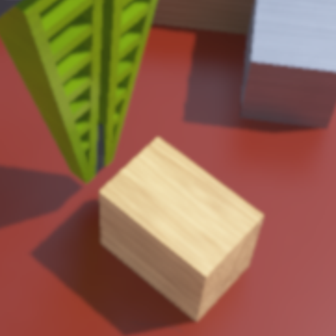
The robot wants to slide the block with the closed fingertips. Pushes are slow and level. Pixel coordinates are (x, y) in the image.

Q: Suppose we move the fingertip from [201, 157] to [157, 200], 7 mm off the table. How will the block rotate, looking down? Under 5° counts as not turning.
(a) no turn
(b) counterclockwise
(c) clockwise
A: b
